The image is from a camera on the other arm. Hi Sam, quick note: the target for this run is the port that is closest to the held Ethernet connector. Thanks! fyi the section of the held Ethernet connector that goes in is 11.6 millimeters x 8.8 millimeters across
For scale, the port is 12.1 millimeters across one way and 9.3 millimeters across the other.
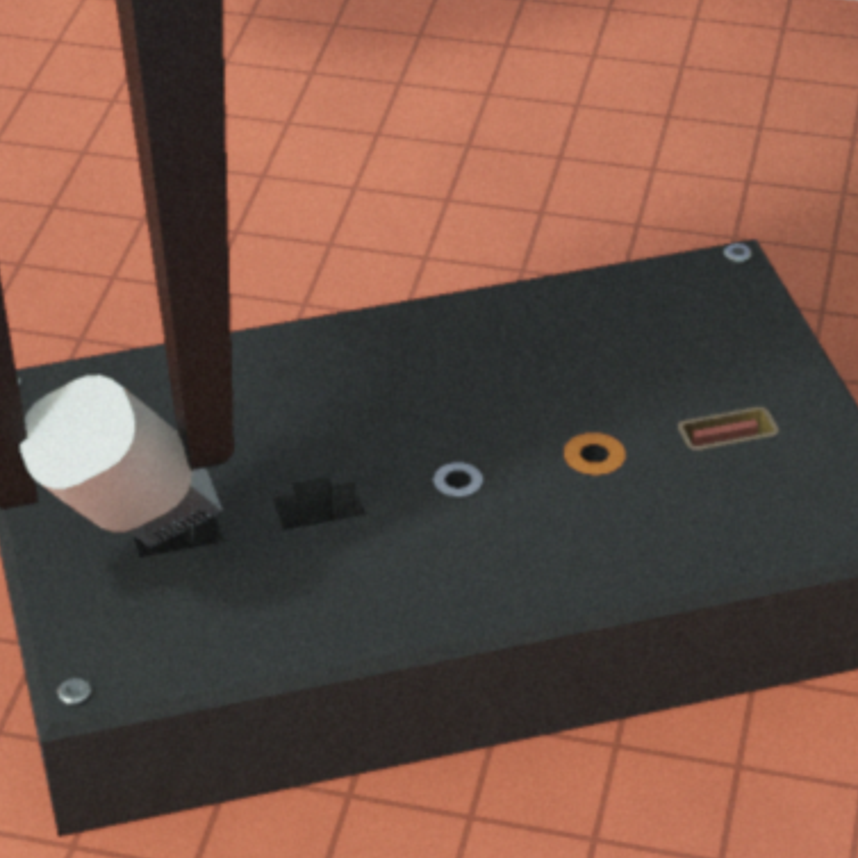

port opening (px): (177, 532)
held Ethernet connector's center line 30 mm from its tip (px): (91, 443)
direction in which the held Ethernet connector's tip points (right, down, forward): [0.30, 0.28, 0.91]
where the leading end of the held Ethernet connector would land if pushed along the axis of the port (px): (181, 527)
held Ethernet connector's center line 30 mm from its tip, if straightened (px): (161, 344)
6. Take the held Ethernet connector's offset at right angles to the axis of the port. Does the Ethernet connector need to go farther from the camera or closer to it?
Closer to the camera, by 1 mm.
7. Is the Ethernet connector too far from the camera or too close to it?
Too far from the camera, by 1 mm.
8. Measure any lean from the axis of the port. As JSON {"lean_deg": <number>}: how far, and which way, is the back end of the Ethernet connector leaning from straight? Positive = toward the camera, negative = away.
{"lean_deg": 27}
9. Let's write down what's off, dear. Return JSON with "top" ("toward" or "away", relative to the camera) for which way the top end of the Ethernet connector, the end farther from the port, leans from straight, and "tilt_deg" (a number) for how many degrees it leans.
{"top": "toward", "tilt_deg": 27}
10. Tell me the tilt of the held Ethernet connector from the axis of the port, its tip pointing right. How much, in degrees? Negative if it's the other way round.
20
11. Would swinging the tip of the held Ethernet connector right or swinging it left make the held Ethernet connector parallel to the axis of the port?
left
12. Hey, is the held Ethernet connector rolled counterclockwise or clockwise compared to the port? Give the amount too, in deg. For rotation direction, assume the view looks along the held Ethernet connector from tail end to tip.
counterclockwise, 3 degrees
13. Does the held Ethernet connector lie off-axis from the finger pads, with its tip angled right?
yes
